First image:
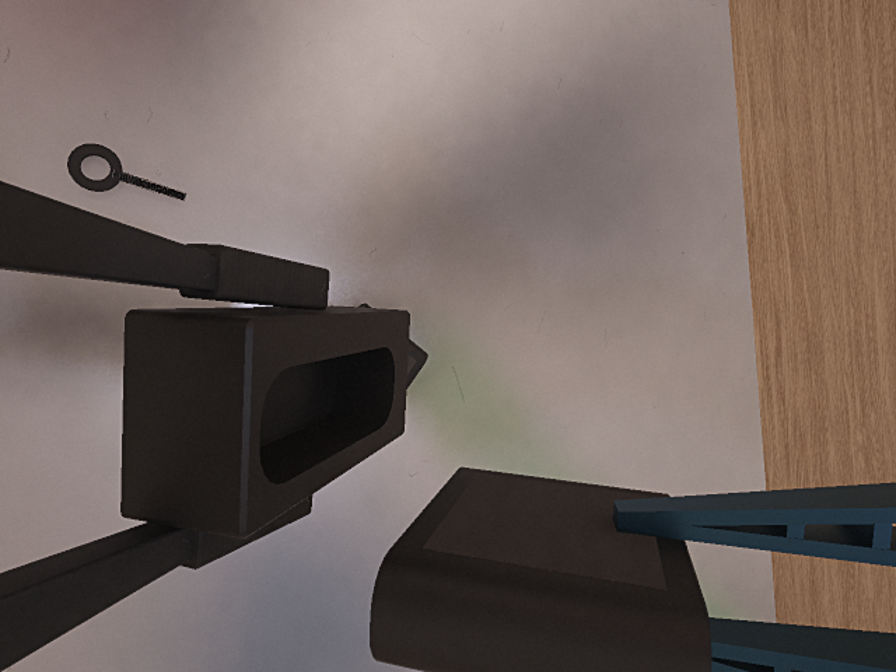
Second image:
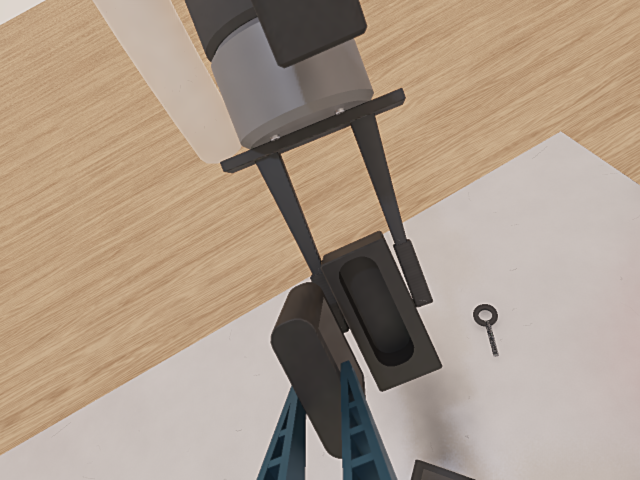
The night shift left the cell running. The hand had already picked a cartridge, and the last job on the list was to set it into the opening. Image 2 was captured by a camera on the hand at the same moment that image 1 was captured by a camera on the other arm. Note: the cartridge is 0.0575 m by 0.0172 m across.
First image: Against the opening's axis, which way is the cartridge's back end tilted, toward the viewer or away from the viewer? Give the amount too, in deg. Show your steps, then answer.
If it were straight, the cartridge would be seen about 75° from end-on
It's seen about 75° from end-on
Its back end leans 75 - 75 = 0°
Answer: 0°
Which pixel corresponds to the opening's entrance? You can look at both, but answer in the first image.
[343, 403]
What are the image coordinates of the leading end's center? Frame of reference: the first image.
[427, 543]
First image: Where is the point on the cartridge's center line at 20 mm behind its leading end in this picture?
[529, 560]
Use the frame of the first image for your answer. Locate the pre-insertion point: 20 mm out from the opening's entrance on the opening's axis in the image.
[433, 413]
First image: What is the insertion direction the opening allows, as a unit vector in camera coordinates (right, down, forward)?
[-0.97, -0.07, 0.24]
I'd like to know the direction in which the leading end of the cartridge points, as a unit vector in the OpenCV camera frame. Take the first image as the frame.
[-0.97, -0.07, 0.24]
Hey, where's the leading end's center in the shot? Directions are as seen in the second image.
[326, 339]
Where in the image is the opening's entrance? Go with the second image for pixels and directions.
[376, 312]
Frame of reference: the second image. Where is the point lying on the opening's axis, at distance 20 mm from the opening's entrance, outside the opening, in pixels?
[379, 327]
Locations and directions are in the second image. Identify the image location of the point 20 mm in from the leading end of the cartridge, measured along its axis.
[324, 358]
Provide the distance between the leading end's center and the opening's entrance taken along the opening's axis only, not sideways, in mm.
21.7
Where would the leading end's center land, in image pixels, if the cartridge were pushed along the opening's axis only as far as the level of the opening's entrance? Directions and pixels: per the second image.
[328, 321]
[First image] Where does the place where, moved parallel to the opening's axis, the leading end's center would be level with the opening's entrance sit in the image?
[326, 526]
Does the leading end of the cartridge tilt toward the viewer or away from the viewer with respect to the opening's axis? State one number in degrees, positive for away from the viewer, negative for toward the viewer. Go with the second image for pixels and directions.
0
